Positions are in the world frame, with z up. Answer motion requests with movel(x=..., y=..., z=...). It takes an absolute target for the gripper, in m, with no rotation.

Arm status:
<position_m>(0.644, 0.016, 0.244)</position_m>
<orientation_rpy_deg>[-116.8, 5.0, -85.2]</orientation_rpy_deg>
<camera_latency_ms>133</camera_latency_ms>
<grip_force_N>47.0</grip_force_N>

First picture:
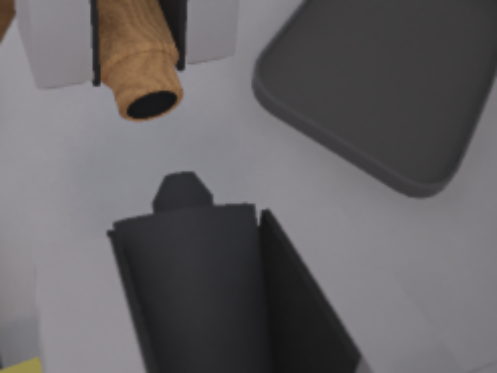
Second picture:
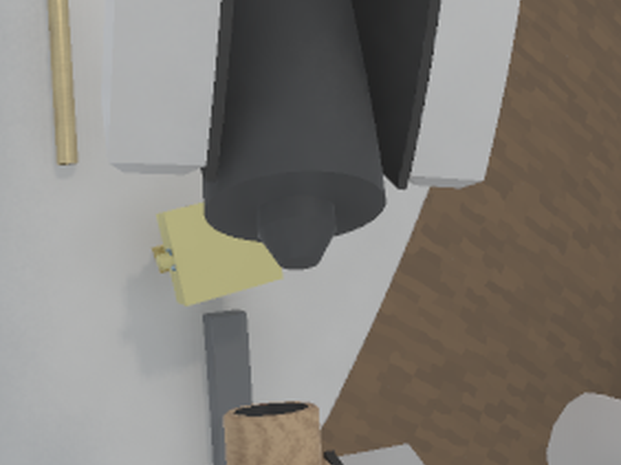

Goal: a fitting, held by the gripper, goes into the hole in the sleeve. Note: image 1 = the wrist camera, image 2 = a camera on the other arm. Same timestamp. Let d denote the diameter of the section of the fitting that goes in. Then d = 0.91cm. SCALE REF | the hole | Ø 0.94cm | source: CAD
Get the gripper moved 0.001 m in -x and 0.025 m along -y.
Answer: movel(x=0.643, y=-0.009, z=0.244)
